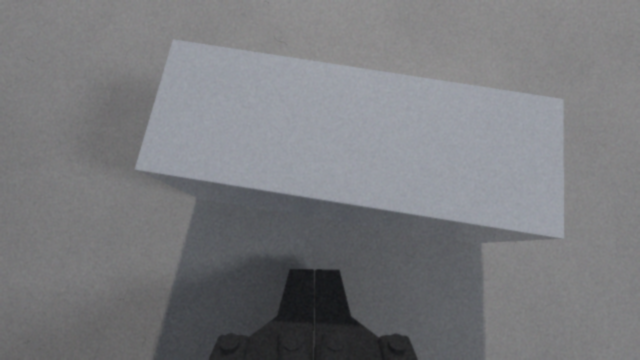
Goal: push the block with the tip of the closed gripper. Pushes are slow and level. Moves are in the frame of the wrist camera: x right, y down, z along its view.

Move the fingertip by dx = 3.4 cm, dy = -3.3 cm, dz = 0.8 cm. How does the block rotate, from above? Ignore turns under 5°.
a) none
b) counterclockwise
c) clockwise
b

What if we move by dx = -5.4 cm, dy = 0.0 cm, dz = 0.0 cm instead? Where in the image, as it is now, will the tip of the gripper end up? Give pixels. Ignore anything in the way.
(152, 288)
